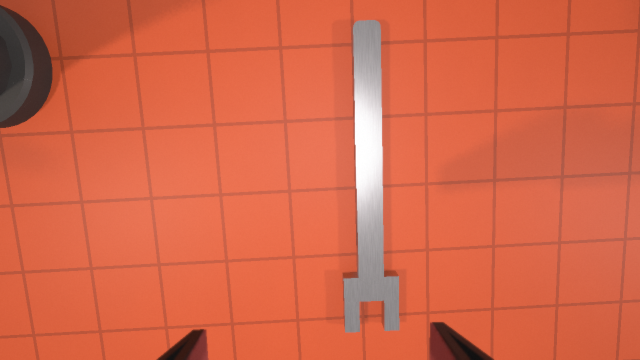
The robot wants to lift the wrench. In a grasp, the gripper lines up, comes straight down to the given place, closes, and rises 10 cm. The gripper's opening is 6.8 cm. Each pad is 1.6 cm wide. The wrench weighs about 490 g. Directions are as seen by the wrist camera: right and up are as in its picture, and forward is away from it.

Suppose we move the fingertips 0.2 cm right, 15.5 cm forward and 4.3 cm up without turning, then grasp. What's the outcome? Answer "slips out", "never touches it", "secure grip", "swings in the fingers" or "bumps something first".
bumps something first

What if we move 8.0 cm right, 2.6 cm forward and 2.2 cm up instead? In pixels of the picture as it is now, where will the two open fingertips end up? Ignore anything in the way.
(438, 260) and (613, 255)

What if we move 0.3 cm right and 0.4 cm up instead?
(218, 339) and (439, 332)

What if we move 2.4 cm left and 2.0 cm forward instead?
(161, 325) and (347, 319)
